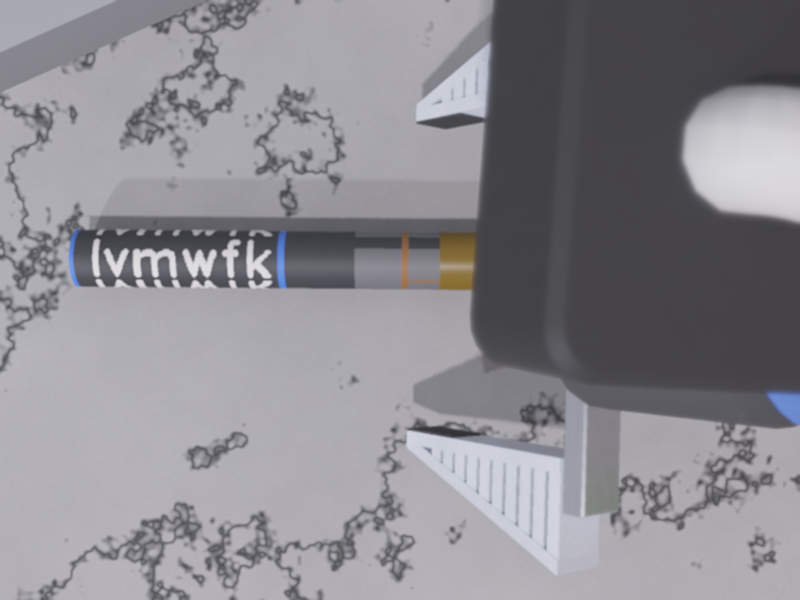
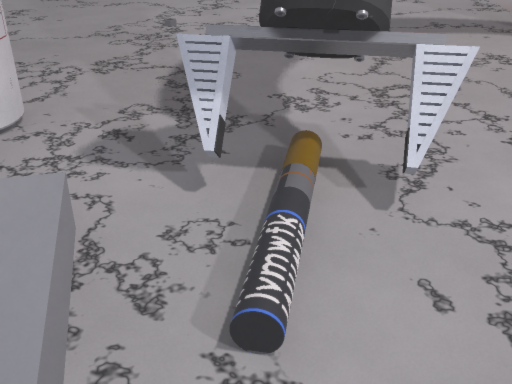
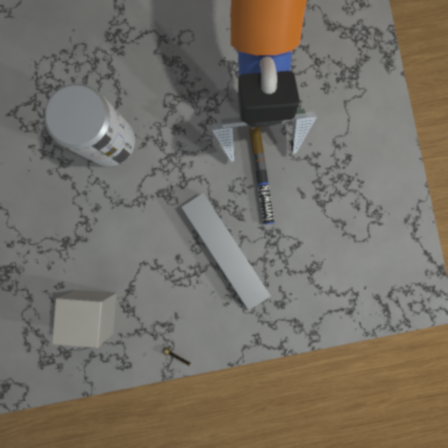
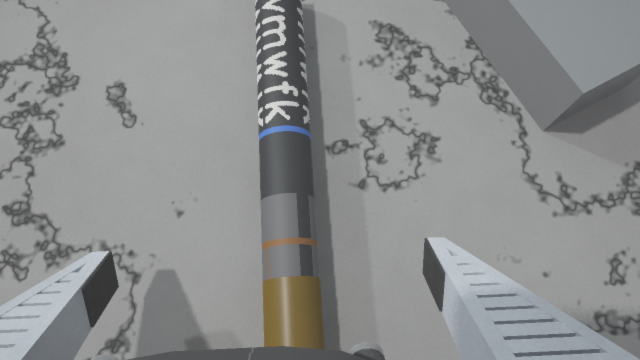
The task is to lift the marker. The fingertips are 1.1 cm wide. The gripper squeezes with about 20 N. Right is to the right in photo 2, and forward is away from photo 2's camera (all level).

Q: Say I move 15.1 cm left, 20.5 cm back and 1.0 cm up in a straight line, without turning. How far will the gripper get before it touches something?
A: About 7.3 cm
